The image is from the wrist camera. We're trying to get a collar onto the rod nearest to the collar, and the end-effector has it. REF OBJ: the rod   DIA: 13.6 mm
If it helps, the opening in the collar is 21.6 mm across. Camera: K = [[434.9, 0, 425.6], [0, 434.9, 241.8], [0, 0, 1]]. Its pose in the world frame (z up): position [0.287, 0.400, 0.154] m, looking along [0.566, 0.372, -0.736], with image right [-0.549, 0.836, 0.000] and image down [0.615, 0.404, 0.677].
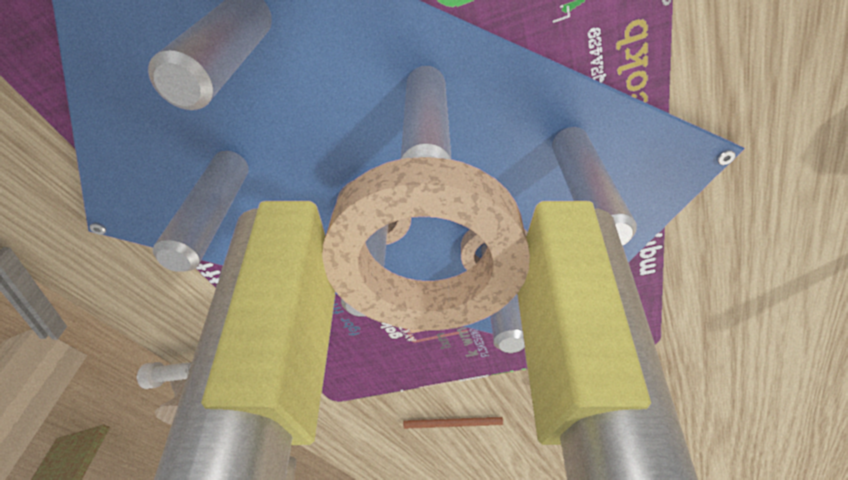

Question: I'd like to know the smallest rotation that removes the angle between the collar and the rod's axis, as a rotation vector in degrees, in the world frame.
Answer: [-1, -1, 0]

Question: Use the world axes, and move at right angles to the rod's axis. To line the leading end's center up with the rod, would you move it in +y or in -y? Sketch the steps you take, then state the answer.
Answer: Move right ≈ -0.1 mm, along [-0.55, 0.84, 0.00]
Move away from the camera ≈ 12.6 mm, along [0.84, 0.55, 0.00]
y: -0.1 × 0.84 + 12.6 × 0.55 = 6.8 mm
=> +y

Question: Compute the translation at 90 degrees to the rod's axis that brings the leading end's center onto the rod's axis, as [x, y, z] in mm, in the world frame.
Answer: [10.6, 6.8, 0.0]

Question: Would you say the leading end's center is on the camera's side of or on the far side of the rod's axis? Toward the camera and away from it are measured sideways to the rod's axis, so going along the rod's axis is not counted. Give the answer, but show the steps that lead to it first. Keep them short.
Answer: Leading end at (426, 238), rod at (425, 171)
Gap along the axis ≈ 40.0 mm
Pushed straight on, it lands at (426, 126)
Its miss has a component of 44.3 px towards the camera
Scale that way ≈ 3.53 px/mm
Offset = 44.3 / 3.53 = 12.5 mm
=> camera's side

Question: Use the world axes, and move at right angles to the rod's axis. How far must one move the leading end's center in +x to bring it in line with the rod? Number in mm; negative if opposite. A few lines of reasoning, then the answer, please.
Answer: Move right ≈ -0.1 mm, along [-0.55, 0.84, 0.00]
Move away from the camera ≈ 12.6 mm, along [0.84, 0.55, 0.00]
x: -0.1 × -0.55 + 12.6 × 0.84 = 10.6 mm
=> 10.6

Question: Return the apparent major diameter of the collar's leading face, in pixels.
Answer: 192 px

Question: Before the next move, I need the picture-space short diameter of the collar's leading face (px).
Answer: 143 px

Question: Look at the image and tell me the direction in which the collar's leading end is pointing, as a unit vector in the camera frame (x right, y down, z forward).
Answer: [0.02, -0.68, 0.74]
